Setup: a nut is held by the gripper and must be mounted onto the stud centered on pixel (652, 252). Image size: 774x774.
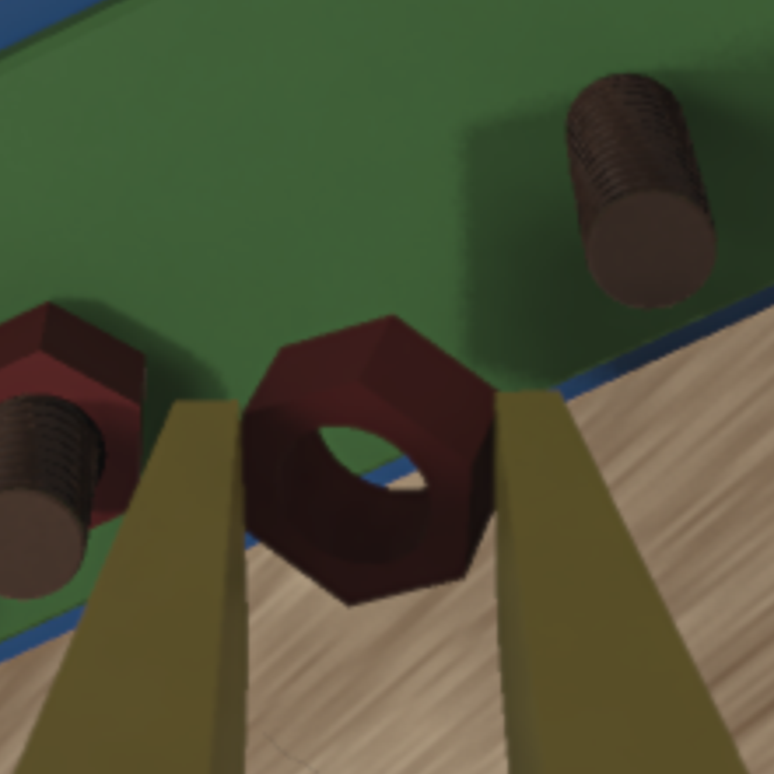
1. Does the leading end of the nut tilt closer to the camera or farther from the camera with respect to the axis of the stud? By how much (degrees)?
3 degrees closer
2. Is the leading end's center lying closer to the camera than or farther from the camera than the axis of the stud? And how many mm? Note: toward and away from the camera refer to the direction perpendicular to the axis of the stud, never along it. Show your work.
Leading end at (390, 422), stud at (652, 252)
Gap along the axis ≈ 11.3 mm
Pushed straight on, it lands at (386, 322)
Its miss has a component of 36.0 px farther from the camera
Scale that way ≈ 15.24 px/mm
Offset = 36.0 / 15.24 = 2.4 mm
=> 2.4 mm farther
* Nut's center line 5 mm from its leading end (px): (363, 476)
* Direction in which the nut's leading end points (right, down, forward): [0.29, -0.36, 0.89]
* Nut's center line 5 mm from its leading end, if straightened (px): (392, 471)
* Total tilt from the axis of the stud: 19 degrees
